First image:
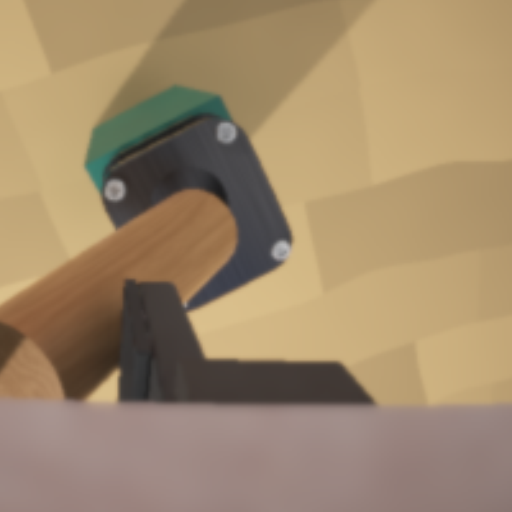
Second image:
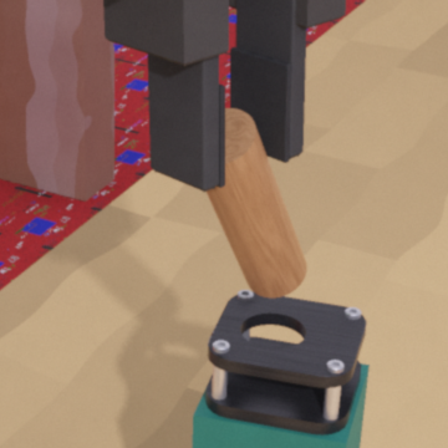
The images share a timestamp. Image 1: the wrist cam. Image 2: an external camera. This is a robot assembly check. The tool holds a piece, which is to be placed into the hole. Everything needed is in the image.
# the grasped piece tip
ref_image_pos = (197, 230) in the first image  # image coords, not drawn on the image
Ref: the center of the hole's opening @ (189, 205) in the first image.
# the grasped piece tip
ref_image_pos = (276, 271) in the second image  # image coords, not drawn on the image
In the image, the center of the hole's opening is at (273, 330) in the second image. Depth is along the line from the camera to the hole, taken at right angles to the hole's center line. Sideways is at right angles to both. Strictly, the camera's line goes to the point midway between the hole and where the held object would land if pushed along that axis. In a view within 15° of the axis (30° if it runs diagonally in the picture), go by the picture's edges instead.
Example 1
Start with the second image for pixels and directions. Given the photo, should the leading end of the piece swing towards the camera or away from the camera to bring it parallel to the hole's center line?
Towards

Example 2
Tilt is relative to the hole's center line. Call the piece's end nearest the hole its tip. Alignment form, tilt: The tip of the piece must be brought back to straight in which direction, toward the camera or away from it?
The tip must be brought back 28° toward the camera.

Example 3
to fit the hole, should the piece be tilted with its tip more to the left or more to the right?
left

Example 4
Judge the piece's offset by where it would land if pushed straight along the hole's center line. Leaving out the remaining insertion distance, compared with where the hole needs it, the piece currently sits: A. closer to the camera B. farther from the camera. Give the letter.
A

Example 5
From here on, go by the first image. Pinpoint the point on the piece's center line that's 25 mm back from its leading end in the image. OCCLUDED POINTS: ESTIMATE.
(151, 266)

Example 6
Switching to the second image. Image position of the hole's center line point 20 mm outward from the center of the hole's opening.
(276, 280)

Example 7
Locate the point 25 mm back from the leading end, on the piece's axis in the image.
(259, 229)

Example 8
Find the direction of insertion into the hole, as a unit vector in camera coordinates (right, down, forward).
[-0.03, 0.86, 0.51]

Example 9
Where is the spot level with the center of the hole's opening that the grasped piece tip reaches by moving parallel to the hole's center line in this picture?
(271, 332)

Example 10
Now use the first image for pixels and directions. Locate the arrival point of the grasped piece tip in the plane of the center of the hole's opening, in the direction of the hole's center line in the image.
(184, 207)

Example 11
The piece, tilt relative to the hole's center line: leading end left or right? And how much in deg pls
29° right

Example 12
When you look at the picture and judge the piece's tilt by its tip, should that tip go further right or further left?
The tip should go further left.
